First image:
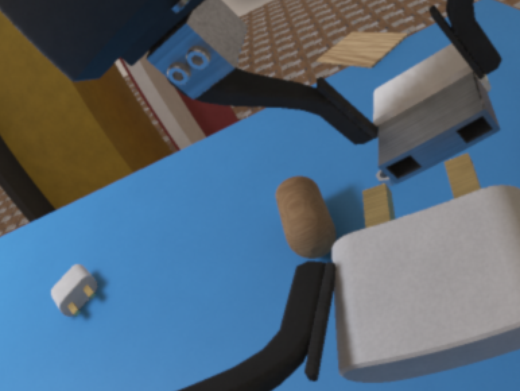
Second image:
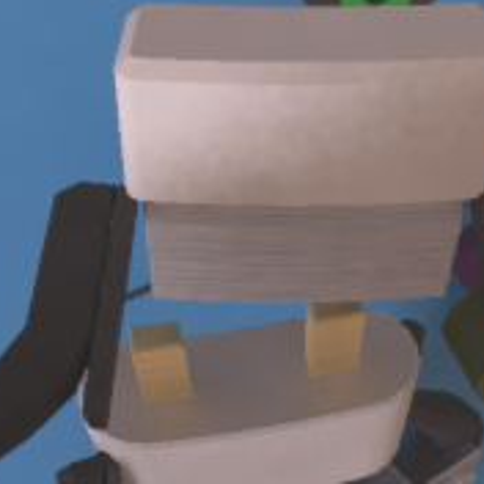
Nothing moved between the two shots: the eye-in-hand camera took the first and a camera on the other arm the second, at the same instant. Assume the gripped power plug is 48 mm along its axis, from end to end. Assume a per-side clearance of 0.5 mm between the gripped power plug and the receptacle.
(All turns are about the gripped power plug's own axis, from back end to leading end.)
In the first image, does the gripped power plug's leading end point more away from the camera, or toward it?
Away
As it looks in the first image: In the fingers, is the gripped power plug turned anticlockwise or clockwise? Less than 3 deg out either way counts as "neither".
Anticlockwise
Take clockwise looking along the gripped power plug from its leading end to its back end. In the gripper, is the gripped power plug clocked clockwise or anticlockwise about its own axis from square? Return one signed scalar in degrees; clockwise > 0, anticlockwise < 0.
+21
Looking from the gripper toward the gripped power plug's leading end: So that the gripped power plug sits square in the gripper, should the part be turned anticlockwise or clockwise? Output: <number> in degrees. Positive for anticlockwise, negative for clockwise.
-21
